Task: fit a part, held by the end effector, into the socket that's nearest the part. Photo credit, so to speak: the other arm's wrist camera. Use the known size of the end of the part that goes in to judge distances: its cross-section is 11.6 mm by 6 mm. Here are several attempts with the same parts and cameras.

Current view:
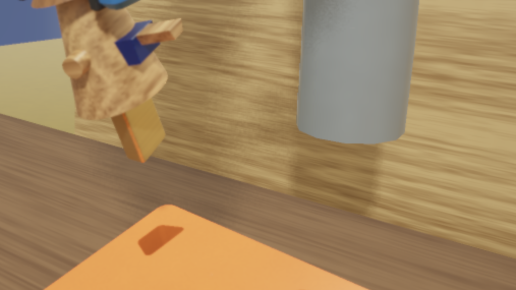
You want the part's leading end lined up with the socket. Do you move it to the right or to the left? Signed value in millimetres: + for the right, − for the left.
-2.4
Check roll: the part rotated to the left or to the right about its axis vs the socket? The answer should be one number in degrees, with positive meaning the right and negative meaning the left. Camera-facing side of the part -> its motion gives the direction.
20
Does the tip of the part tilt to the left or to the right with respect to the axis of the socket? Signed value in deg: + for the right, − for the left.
7
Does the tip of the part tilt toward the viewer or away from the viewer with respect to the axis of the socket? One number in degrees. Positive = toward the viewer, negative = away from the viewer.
3
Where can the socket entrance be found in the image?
[157, 237]
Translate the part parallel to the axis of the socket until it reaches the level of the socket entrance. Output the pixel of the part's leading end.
[168, 242]
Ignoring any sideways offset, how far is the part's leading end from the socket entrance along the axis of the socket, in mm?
26.9 mm

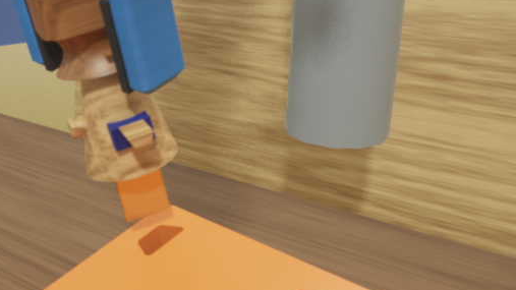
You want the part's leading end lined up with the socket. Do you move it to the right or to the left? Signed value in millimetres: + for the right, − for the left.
1.1
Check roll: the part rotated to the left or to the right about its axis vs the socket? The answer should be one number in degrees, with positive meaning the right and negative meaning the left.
-24
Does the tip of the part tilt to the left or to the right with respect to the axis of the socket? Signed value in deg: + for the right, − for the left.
0
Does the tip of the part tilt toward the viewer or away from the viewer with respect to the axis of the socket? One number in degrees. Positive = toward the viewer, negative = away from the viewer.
4
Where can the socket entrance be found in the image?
[157, 237]
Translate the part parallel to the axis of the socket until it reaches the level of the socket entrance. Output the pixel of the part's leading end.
[150, 229]
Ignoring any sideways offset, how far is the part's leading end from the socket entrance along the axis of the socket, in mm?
6.1 mm

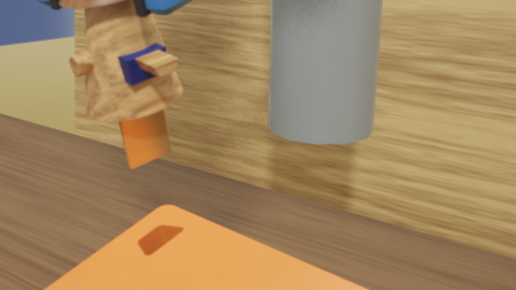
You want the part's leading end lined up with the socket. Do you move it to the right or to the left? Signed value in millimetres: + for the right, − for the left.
-2.2
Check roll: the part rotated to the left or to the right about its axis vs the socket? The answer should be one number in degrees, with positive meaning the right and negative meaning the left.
-12
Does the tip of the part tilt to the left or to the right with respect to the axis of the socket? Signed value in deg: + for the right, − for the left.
-2
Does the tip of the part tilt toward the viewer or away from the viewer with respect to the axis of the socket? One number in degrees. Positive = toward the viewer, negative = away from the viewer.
2
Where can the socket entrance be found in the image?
[157, 237]
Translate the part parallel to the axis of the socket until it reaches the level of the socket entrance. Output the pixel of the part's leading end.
[165, 232]
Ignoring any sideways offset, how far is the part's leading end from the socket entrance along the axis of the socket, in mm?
22.5 mm

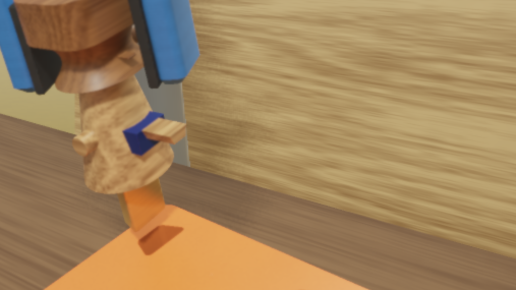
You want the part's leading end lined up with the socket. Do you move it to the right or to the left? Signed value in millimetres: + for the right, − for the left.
2.2
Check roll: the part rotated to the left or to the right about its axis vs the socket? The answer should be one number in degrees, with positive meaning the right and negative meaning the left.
6
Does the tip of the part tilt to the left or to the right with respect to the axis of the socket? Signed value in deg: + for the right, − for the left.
0
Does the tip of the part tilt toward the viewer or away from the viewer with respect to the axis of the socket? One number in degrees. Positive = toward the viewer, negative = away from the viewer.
0
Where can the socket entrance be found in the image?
[157, 237]
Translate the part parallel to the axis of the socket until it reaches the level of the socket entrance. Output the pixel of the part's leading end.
[148, 237]
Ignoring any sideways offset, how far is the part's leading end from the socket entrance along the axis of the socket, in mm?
6.5 mm

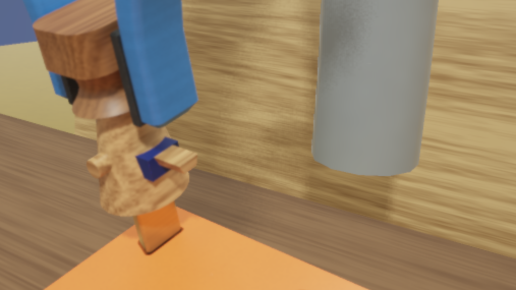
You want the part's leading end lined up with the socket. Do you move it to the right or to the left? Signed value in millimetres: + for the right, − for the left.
0.0
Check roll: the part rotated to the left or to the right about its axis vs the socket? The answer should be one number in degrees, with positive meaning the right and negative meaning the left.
0
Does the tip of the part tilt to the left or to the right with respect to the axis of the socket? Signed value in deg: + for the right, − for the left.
0
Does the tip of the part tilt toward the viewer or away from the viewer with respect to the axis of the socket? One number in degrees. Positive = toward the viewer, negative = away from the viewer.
0
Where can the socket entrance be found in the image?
[157, 237]
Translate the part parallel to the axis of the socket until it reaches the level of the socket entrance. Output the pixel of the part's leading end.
[157, 237]
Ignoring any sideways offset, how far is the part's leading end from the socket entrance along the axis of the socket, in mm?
0.1 mm

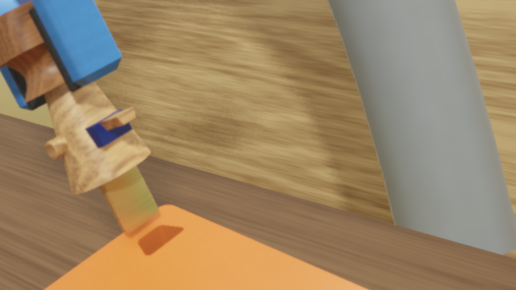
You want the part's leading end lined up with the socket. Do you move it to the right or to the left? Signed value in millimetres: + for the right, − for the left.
3.8
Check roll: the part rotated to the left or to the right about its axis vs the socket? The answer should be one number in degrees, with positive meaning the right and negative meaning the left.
2
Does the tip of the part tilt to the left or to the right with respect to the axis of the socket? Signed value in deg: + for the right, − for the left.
12
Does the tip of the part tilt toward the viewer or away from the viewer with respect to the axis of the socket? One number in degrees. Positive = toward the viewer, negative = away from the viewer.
20
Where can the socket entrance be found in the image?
[157, 237]
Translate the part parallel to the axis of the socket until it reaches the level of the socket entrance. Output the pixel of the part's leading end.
[140, 229]
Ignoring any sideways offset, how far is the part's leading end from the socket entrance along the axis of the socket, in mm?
1.9 mm

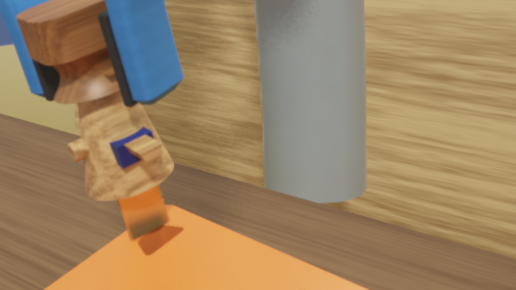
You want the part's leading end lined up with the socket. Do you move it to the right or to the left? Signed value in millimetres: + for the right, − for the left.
2.2
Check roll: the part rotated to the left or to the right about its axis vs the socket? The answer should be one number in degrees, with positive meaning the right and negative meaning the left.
-13
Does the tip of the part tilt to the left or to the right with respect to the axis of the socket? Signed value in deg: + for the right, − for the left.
2
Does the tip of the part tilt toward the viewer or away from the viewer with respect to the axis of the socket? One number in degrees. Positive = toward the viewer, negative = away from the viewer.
5
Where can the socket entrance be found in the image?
[157, 237]
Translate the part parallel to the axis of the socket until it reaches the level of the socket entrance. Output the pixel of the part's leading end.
[146, 228]
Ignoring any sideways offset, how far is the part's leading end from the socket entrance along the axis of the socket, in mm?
0.4 mm

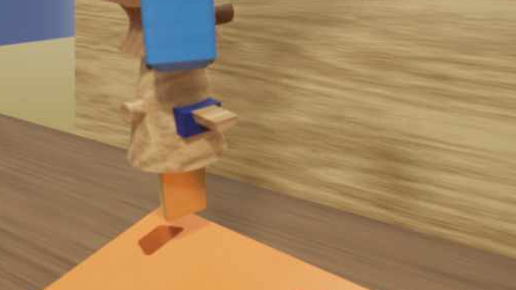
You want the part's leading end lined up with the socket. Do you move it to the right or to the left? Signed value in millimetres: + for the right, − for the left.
-6.9
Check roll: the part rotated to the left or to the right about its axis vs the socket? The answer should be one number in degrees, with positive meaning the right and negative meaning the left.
-10
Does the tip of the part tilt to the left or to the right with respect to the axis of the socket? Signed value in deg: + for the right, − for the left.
-9
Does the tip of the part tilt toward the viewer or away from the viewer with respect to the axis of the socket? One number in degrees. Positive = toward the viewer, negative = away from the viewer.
5
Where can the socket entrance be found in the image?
[157, 237]
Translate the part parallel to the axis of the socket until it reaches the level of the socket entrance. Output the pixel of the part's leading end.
[189, 248]
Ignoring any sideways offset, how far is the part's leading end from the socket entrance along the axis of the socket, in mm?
11.3 mm
